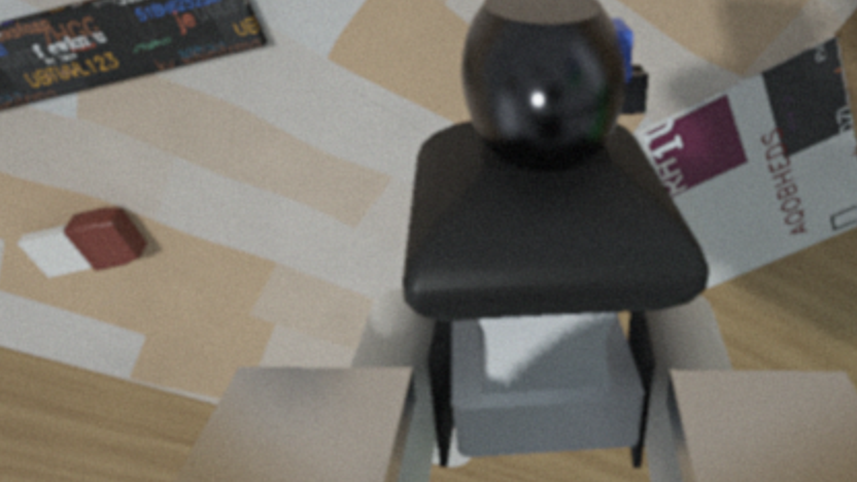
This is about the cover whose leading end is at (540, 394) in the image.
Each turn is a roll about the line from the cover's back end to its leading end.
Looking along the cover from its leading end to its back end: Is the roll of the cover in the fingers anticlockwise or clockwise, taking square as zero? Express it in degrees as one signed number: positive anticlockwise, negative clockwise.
-6

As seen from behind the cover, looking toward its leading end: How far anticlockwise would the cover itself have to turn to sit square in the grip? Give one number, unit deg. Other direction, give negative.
-6

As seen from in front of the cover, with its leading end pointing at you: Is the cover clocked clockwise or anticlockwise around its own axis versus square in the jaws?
Clockwise
